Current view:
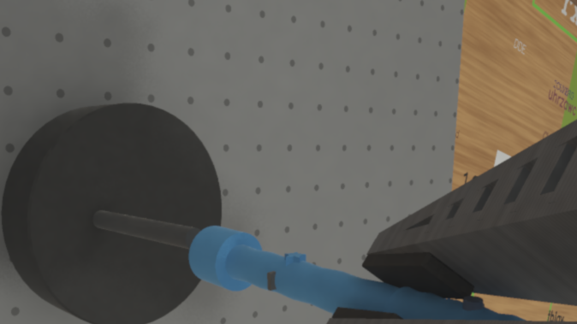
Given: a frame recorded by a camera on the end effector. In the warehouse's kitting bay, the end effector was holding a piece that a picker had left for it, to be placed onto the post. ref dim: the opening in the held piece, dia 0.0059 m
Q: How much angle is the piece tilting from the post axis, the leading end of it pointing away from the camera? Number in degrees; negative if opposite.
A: 3

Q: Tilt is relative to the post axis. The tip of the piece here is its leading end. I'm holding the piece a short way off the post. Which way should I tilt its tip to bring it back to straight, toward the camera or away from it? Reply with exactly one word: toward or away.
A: toward

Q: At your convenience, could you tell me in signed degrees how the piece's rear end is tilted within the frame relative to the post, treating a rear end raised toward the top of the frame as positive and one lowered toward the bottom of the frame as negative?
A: -2°

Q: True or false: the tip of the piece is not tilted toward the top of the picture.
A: False
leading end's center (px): (211, 253)
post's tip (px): (194, 238)
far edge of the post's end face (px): (202, 240)
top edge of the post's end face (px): (196, 228)
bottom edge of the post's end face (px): (192, 249)
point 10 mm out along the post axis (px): (220, 244)
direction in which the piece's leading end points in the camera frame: [-0.53, -0.15, 0.84]
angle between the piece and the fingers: 21°
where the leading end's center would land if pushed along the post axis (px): (193, 249)
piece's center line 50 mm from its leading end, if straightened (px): (392, 295)
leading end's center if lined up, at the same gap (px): (212, 242)
